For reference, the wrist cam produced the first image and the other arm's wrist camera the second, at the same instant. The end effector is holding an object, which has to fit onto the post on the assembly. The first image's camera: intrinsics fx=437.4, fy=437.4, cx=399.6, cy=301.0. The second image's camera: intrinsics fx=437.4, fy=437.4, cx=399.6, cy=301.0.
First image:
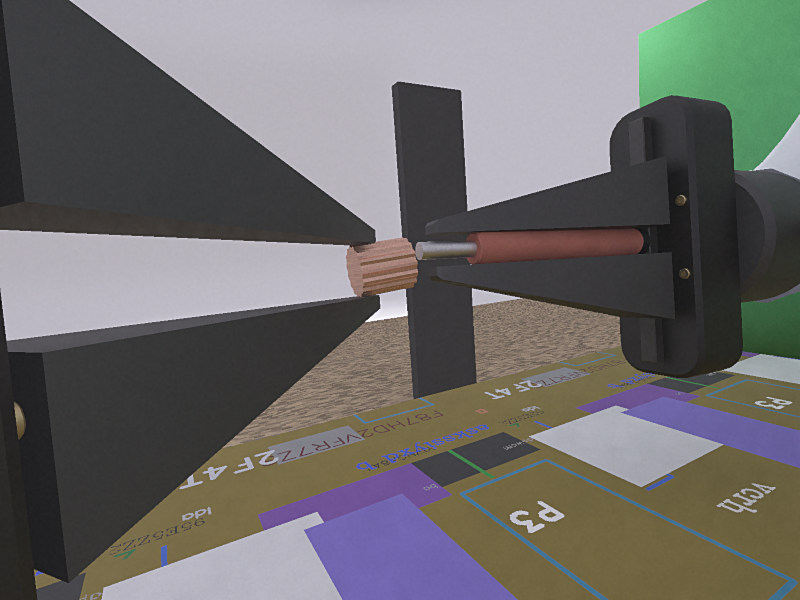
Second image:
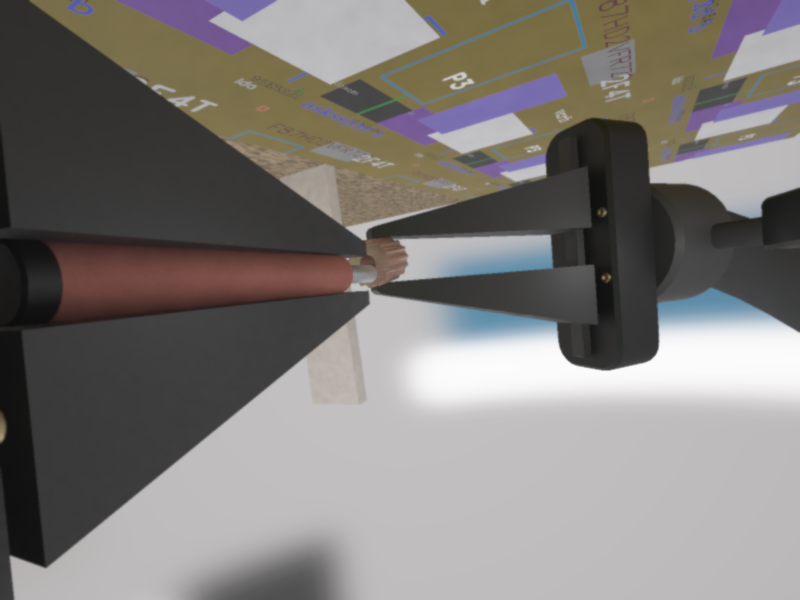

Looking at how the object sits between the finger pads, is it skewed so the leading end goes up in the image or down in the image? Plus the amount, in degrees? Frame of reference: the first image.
up, 6 degrees

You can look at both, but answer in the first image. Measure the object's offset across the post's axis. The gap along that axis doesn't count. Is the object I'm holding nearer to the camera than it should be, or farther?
It's farther than it should be.

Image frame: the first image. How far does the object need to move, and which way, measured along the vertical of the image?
4.3 mm toward the top

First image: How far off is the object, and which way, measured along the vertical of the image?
4.3 mm toward the bottom

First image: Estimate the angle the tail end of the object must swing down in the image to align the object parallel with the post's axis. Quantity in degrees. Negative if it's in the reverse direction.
-7

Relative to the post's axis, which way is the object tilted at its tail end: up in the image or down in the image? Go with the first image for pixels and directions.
down
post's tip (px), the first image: (419, 251)
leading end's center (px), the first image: (406, 262)
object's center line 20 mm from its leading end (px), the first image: (358, 271)
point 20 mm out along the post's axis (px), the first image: (370, 253)
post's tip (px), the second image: (369, 273)
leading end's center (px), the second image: (367, 264)
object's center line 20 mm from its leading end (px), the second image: (387, 259)
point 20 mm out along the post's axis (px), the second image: (390, 273)
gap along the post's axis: 4.3 mm
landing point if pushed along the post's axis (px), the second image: (362, 263)
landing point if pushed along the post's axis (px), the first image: (416, 262)

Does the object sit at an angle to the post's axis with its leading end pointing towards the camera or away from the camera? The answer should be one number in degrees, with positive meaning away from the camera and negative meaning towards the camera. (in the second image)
-1
